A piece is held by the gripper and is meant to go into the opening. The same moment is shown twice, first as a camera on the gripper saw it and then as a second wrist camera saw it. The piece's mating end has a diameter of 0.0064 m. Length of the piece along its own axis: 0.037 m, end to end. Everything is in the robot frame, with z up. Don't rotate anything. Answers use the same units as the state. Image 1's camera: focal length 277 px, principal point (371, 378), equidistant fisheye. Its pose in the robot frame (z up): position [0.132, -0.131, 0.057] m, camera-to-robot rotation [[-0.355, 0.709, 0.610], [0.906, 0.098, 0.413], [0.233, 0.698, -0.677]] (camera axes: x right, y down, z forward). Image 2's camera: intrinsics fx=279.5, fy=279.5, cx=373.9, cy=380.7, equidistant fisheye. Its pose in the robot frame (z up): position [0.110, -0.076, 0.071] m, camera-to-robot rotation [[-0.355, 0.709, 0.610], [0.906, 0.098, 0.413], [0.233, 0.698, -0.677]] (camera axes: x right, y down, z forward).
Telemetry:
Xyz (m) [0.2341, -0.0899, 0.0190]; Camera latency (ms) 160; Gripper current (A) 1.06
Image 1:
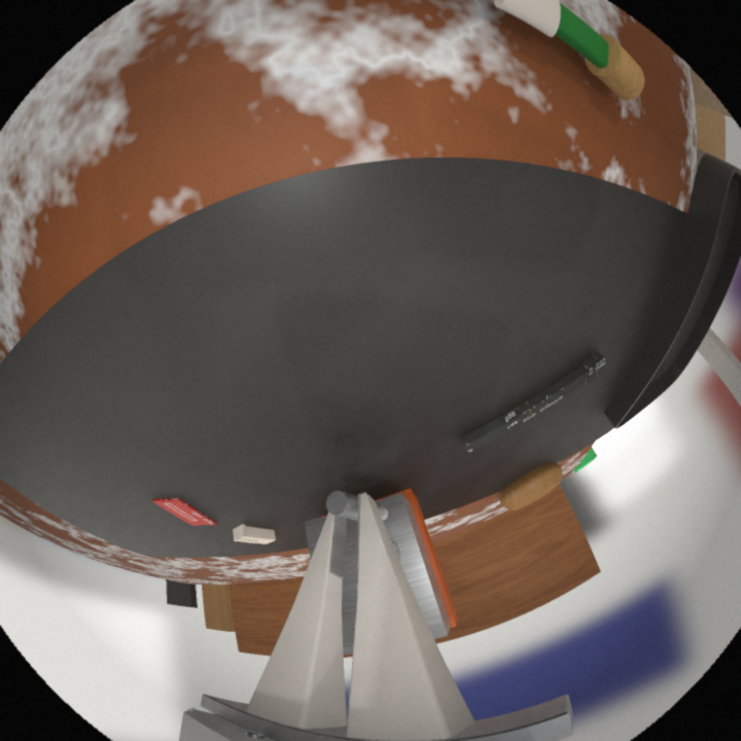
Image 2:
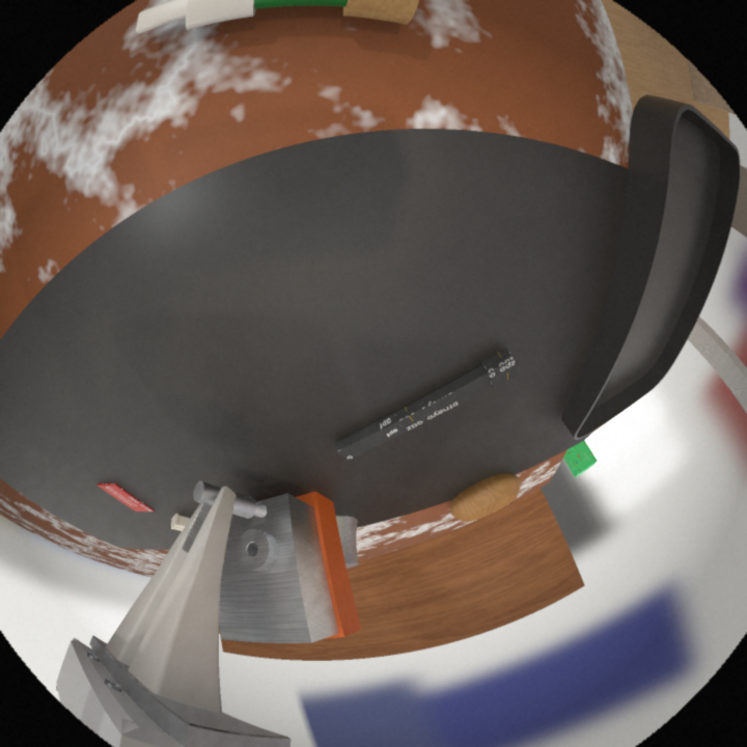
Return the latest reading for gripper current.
1.06 A
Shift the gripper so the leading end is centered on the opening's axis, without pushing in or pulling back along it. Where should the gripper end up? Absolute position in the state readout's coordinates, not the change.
[0.2400, -0.0970, 0.0375]
